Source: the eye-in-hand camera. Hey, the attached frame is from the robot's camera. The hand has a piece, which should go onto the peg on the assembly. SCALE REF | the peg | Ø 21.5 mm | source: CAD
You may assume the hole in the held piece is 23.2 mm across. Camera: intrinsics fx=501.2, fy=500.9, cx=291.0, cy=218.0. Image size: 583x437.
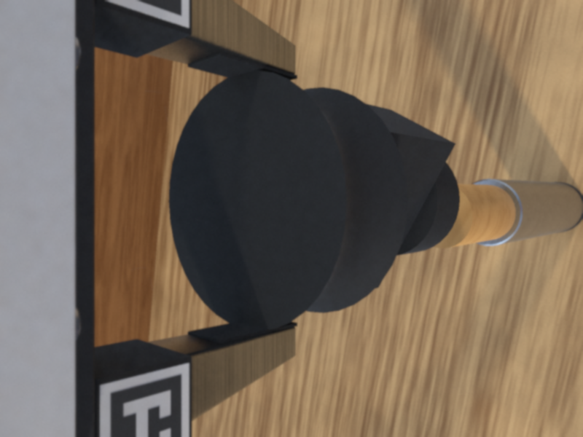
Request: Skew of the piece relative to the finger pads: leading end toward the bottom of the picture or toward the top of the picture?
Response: up
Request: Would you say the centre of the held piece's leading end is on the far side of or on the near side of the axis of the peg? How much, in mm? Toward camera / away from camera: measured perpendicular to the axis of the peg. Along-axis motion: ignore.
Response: far side, 1.6 mm
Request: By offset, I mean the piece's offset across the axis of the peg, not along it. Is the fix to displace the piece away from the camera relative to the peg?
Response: No
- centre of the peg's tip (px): (440, 216)
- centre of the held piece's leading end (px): (409, 199)
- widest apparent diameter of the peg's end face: 65 px
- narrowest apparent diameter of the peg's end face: 60 px
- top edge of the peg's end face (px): (439, 183)
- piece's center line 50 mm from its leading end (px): (303, 201)
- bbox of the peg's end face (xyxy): [412, 183, 472, 248]
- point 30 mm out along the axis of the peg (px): (393, 219)
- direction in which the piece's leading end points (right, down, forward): [0.67, -0.03, 0.74]
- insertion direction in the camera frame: [0.68, -0.04, 0.73]
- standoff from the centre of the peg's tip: 17.3 mm
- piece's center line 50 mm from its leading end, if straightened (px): (302, 202)
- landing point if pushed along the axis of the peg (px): (435, 199)
